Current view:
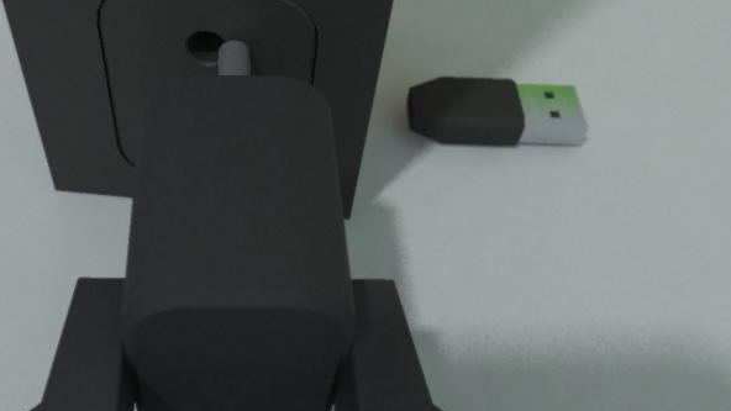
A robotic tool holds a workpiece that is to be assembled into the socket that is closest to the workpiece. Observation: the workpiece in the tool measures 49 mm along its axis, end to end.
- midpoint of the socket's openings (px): (208, 98)
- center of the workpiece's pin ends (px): (232, 99)
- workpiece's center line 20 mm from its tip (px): (233, 201)
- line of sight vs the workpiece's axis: 43°
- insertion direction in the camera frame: [0.13, -0.79, 0.60]
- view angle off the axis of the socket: 43°
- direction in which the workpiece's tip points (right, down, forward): [0.00, -0.80, 0.60]
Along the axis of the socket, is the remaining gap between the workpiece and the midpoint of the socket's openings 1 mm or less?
yes
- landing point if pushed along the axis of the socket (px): (233, 97)
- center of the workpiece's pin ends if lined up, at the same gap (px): (207, 100)
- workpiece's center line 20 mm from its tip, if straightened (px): (214, 199)
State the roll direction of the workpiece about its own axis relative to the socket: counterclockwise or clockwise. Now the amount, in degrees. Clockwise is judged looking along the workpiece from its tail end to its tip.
1° clockwise
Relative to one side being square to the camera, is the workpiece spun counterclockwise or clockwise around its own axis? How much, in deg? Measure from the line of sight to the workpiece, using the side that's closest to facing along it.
2° clockwise
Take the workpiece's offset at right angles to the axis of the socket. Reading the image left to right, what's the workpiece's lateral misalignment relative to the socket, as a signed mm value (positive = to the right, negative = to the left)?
+3.7 mm
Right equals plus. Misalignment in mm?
3.7 mm
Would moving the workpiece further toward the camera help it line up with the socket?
No
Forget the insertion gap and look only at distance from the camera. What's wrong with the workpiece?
Too close to the camera.
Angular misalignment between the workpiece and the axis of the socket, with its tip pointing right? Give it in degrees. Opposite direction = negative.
-8
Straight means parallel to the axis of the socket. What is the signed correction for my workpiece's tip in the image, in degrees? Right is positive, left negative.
8°
